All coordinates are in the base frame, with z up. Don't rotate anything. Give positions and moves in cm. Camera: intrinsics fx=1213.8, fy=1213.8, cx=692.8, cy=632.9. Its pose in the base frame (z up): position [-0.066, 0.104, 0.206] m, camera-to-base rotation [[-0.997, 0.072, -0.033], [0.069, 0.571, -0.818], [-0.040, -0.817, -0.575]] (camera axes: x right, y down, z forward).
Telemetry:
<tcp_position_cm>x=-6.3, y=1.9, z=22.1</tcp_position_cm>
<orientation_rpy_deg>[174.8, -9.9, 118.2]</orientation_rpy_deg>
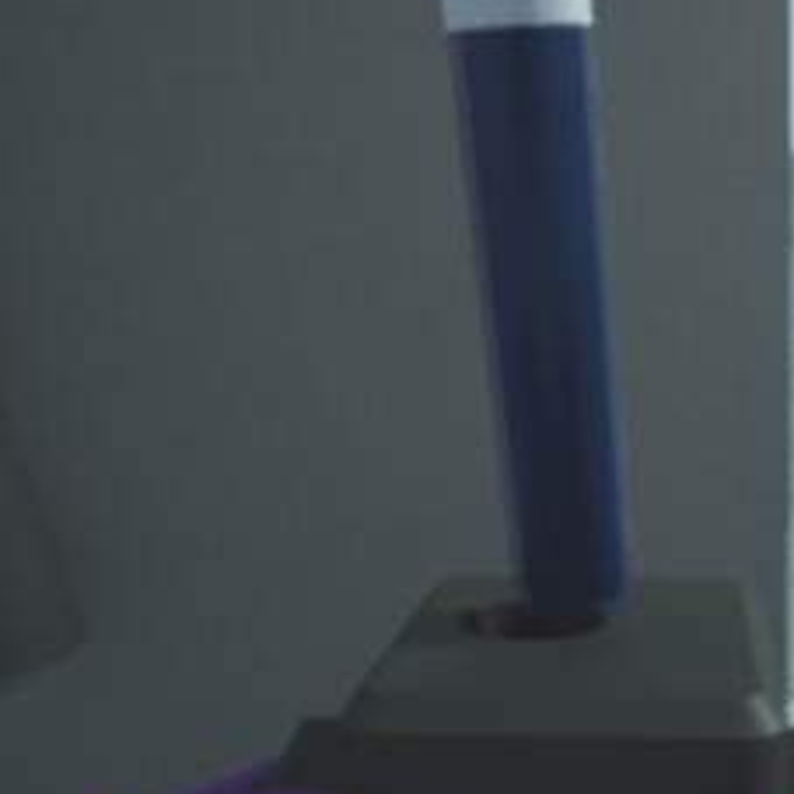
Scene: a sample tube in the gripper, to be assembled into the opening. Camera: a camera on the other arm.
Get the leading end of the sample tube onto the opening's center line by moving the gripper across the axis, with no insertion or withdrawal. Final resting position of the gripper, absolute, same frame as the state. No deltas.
x=-6.0, y=1.9, z=22.1
